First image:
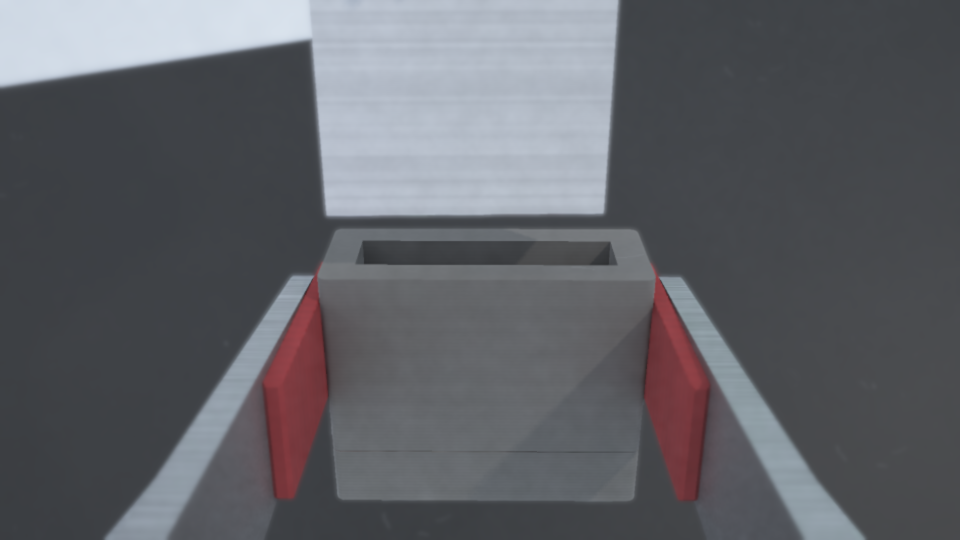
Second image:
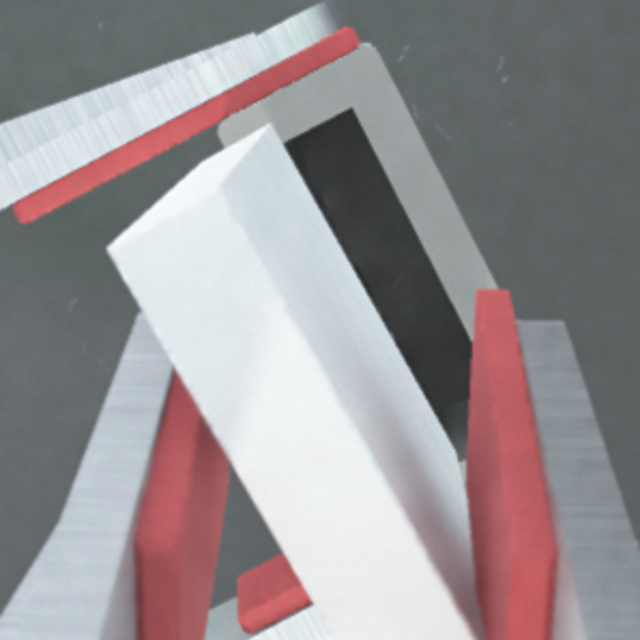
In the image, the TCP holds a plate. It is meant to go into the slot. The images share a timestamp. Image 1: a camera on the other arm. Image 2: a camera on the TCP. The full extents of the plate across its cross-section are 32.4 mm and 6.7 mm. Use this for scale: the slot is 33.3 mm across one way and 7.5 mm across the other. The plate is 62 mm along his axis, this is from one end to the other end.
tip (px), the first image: (465, 205)
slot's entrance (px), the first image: (486, 252)
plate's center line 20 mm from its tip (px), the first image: (464, 36)
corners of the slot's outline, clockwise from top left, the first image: (362, 240), (610, 241), (617, 265), (354, 264)
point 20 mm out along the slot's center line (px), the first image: (486, 101)
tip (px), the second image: (330, 308)
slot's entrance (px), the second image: (399, 291)
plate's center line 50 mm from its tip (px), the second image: (319, 435)
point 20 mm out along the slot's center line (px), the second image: (405, 326)
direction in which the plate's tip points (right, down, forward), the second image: [0.03, -0.18, 0.98]
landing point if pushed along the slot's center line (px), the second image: (331, 294)
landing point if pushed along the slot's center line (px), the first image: (465, 271)

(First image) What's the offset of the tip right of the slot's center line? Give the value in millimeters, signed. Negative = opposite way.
-2.6

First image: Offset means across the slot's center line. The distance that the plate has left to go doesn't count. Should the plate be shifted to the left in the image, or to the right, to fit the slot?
It should be shifted to the right.

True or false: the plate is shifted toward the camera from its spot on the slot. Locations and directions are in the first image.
True

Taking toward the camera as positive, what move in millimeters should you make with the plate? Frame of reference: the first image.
-5.5 mm

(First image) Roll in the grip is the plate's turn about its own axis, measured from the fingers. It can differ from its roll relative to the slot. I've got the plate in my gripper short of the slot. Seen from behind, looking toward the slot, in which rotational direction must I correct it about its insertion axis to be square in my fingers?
Clockwise

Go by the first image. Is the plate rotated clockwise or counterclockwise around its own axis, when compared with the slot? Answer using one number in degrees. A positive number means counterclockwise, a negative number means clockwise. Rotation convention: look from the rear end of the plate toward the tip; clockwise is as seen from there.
2

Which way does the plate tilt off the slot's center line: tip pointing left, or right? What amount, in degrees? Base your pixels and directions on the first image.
0°

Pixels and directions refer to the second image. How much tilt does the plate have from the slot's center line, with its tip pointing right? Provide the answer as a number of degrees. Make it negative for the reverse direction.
0
